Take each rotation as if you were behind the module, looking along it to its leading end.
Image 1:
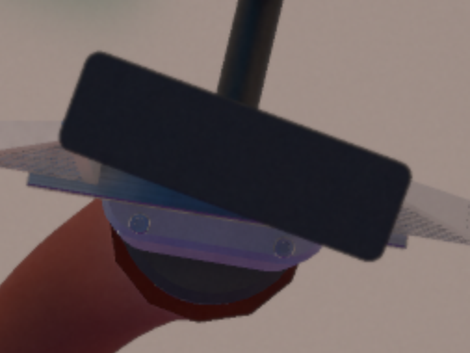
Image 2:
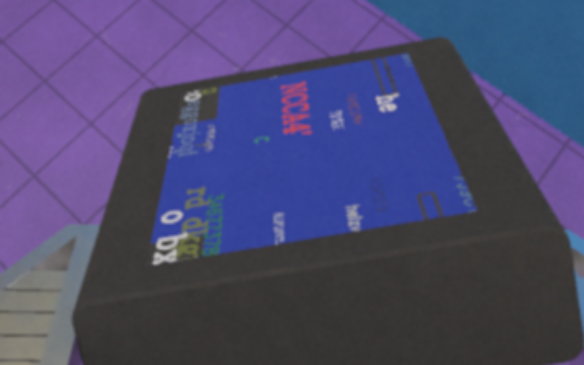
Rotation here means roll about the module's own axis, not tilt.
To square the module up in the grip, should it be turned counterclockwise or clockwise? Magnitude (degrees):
Clockwise, 11 deg
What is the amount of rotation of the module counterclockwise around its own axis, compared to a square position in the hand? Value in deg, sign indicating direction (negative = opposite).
11
